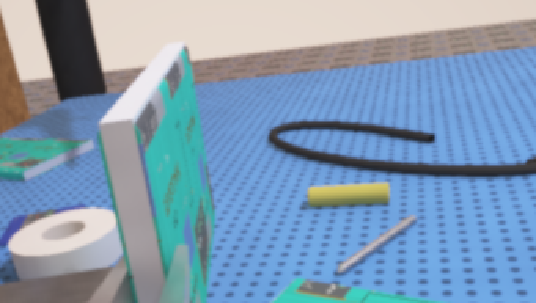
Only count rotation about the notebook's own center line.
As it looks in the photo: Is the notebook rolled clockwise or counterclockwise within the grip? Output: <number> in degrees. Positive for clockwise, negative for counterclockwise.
-5

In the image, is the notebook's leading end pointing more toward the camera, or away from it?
Away

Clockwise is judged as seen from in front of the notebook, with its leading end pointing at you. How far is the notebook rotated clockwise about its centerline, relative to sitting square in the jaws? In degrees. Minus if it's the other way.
5

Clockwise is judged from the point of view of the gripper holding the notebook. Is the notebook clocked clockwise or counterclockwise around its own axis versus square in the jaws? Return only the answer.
Counterclockwise
